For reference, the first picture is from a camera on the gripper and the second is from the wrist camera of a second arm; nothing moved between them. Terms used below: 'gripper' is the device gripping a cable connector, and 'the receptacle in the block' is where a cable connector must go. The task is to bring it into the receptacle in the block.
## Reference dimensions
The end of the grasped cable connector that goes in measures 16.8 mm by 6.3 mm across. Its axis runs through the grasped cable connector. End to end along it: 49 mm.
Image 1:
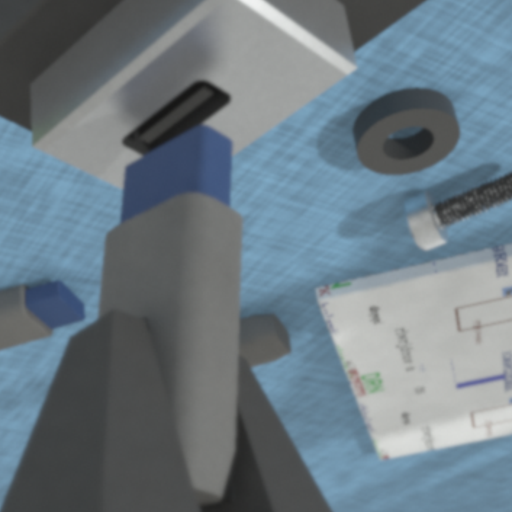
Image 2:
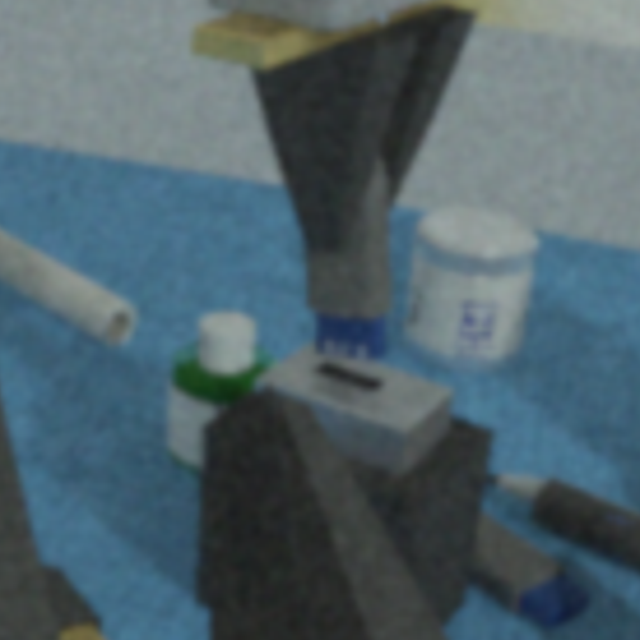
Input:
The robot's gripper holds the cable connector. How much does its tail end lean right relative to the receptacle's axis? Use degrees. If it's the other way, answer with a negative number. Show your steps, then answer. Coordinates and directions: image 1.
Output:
Tip at [177, 154]
30 mm back along its center line: [164, 355]
If it were straight, that would be at [198, 346]
The difference has a component of 35.2 px left
At about 7.96 px/mm, that's 35.2 / 7.96 = 4.4 mm
Its tail end leans asin(4.4 / 30) = 8° that way, so its tip points right
So: -8

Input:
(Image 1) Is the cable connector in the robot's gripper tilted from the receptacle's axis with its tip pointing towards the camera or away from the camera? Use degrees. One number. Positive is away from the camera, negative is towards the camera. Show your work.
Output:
If it were straight, the cable connector would be seen about 52° from end-on
It's seen about 57° from end-on
Its tail end leans 57 - 52 = 5° away from the camera, so its tip points towards the camera
So: -5

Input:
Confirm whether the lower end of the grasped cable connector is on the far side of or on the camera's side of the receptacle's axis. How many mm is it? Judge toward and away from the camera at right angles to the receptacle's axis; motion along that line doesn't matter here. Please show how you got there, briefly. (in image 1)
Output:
Image 1: tip at [177, 154], receptacle at [175, 120]
Image 2: tip at [351, 354], receptacle at [348, 376]
Let g be the gap along the axis, d the offset away from image 1's camera, and s the offset to the right in image 1
s ≈ -0.2 mm
In image 1 it looks 4.6 mm out along the axis: 0.77 g + 0.64 d = 4.6
In image 2 it looks 0.0 mm across the axis (right is positive): -0.94 d + 0.35 s = 0.0
Solving: g = 6.0 mm, d = -0.1 mm
So: 0.1 mm to the camera's side

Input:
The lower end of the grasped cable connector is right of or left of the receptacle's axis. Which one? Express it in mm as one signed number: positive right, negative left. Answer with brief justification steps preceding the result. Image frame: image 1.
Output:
Tip at [177, 154], receptacle at [175, 120]
Gap along the axis ≈ 6.0 mm
Pushed straight in, it lands at [173, 120]
Its miss has a component of 1.7 px left
Scale that way ≈ 7.1 px/mm
Offset = 1.7 / 7.1 = 0.2 mm
So: -0.2

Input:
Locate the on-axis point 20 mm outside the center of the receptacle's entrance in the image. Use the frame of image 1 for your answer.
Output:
[188, 239]

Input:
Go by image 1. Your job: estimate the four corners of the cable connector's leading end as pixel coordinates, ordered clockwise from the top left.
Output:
[120, 167], [203, 120], [237, 141], [154, 184]

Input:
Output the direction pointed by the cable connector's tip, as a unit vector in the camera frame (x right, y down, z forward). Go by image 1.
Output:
[0.04, -0.92, 0.40]

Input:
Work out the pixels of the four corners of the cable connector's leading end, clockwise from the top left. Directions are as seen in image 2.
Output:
[314, 353], [327, 345], [388, 354], [376, 363]

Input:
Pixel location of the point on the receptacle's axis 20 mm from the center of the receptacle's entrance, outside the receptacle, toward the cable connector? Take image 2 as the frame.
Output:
[356, 301]

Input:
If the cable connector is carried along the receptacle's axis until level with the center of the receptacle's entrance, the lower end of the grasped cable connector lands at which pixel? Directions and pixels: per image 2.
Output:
[349, 376]
